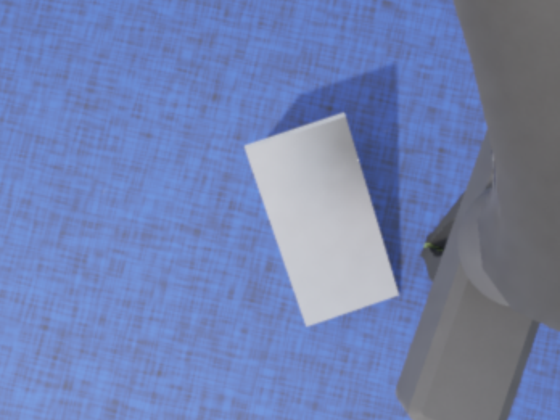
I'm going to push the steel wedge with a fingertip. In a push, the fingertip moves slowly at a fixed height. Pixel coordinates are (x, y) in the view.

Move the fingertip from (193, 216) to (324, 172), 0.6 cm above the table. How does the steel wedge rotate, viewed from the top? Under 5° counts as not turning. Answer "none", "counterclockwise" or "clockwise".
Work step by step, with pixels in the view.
In the view, it goes mostly right.
The center of mass is at (315, 199).
The push's line passes above the center of mass.
Pushing right, above the center of mass, turns it clockwise.
Answer: clockwise
